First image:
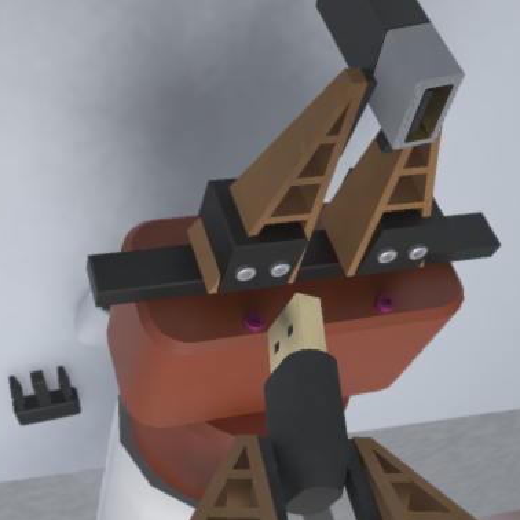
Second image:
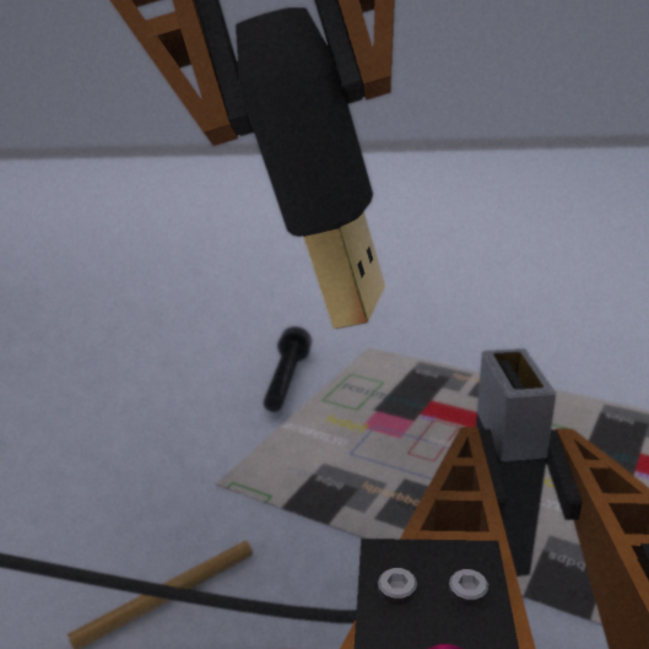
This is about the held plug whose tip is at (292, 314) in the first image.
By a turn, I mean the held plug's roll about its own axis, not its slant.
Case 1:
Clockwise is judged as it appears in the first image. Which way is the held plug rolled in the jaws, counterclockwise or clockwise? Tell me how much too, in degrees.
clockwise, 17°
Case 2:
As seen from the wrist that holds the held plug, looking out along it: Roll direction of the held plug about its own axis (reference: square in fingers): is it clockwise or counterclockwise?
clockwise
